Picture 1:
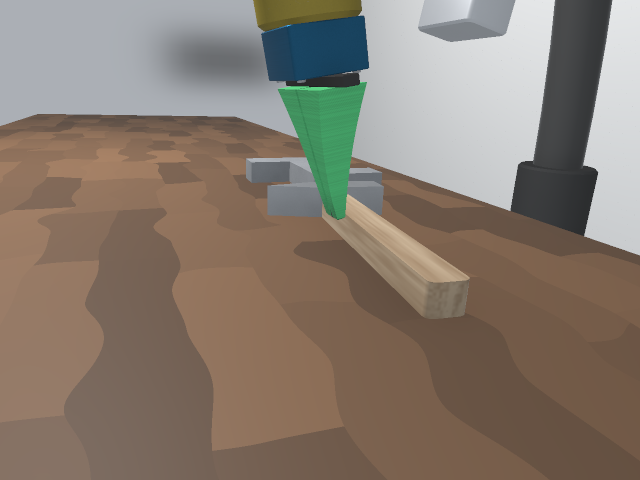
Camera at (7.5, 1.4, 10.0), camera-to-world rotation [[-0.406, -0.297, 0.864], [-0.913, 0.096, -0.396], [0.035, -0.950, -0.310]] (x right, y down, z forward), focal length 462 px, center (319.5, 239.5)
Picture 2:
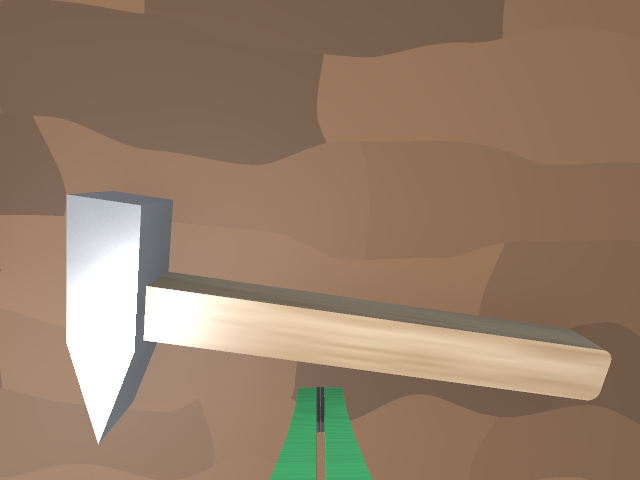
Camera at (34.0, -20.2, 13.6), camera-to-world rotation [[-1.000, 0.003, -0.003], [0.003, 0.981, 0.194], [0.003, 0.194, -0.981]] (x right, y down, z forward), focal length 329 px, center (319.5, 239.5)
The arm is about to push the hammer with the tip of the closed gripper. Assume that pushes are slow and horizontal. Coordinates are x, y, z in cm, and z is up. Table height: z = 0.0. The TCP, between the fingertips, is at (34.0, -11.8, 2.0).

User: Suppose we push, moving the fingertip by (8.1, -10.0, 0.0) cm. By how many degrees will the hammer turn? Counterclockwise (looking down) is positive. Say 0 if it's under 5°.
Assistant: 16
